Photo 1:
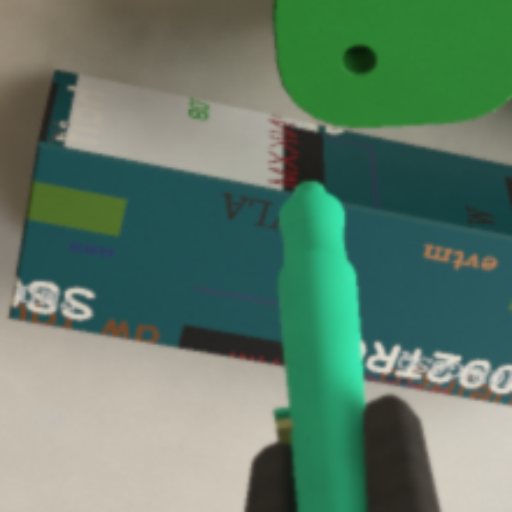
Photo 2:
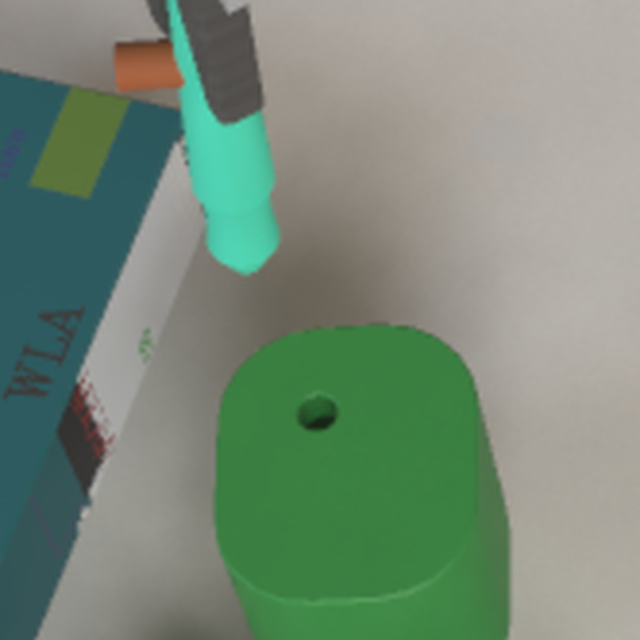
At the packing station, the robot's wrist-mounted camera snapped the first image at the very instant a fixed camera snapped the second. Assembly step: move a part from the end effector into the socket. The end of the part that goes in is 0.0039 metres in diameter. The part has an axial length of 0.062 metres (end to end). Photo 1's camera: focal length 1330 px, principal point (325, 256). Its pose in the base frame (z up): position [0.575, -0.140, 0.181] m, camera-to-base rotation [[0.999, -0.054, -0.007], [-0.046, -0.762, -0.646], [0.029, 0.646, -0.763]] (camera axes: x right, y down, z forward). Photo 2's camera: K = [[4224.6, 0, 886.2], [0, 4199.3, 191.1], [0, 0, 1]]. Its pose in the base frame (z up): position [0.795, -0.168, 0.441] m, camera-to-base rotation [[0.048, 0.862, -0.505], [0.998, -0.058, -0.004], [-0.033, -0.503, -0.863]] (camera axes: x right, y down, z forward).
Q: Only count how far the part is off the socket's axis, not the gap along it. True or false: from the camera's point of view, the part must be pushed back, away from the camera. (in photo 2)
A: False

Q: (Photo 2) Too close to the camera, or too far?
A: Too far.

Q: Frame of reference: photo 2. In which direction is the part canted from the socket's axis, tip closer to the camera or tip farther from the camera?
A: farther

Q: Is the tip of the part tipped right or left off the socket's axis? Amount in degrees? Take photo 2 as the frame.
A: 4.1° left

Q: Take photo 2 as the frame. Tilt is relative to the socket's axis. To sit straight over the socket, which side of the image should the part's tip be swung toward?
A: Right

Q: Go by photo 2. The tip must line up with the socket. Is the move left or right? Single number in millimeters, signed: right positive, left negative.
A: 2

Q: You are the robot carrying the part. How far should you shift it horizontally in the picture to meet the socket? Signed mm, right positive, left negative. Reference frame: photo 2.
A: +2 mm

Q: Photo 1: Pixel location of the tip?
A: (309, 194)

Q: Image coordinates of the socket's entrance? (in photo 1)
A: (358, 60)

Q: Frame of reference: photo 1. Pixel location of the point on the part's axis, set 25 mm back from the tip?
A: (320, 322)

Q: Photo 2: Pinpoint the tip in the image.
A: (246, 258)

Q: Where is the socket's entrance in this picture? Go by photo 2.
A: (317, 412)

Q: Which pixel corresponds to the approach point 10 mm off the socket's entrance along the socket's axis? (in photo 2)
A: (303, 370)

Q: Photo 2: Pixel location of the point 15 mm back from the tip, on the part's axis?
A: (235, 190)

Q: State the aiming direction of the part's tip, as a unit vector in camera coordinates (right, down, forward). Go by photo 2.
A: [-0.05, 0.48, 0.87]

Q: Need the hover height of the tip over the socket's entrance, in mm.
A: 23

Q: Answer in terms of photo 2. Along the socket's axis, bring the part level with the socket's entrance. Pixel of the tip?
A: (280, 357)

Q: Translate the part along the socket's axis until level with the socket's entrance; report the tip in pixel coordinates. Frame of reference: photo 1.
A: (306, 90)

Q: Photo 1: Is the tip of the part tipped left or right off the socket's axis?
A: left
